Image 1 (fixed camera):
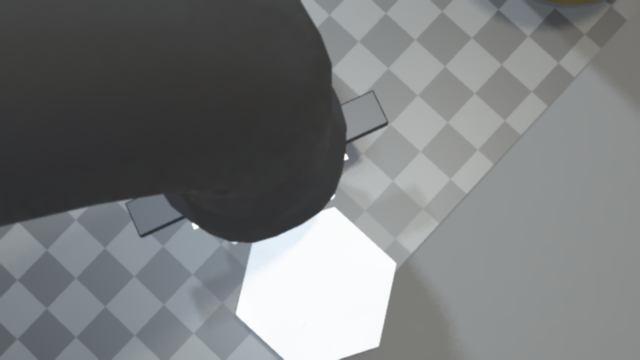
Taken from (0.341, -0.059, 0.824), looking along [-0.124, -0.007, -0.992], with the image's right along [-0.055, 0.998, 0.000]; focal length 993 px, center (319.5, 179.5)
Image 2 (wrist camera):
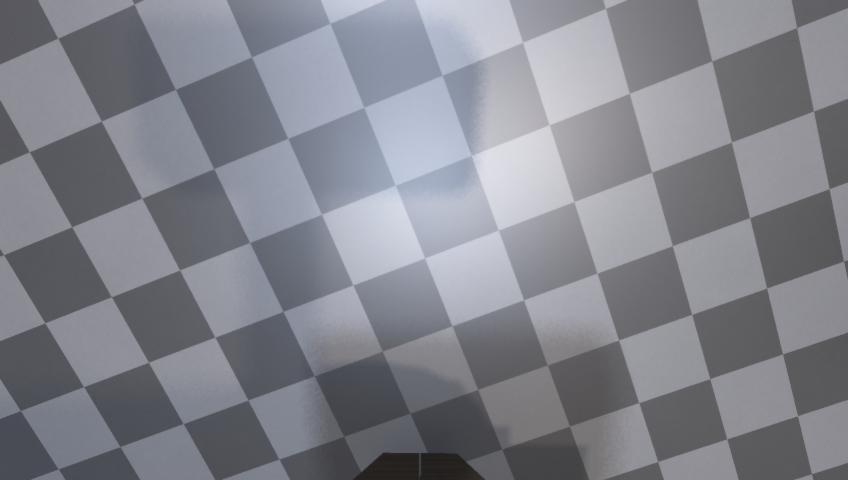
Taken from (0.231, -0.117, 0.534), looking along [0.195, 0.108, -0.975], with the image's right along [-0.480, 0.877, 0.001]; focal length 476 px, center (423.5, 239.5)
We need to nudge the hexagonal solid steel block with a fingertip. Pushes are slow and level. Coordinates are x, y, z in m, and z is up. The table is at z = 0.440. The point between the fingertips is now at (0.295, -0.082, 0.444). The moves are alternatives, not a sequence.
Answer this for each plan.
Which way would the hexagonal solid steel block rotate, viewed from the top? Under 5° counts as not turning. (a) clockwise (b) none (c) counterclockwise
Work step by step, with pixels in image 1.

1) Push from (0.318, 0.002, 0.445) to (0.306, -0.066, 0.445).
Center of mass: (316, 288)
Path: (483, 252) to (305, 212)
Looking along the push, its line passes 0.027 m right of the center of mass.
Pushing on the right turns it counterclockwise.
Answer: c

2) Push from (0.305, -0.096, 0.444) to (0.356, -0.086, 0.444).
Center of mass: (316, 288)
Path: (227, 204) to (246, 341)
Looking along the push, its line passes 0.029 m right of the center of mass.
Pushing on the right turns it counterclockwise.
Answer: c

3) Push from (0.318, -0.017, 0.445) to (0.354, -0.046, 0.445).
Center of mass: (316, 288)
Path: (433, 251) to (351, 341)
Looking along the push, its line passes 0.023 m left of the center of mass.
Pushing on the left turns it clockwise.
Answer: a

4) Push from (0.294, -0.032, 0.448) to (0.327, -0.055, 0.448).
Center of mass: (316, 288)
Path: (395, 185) to (331, 267)
The line of the push goes through the center of mass.
That leaves almost no lever to turn it.
Answer: b
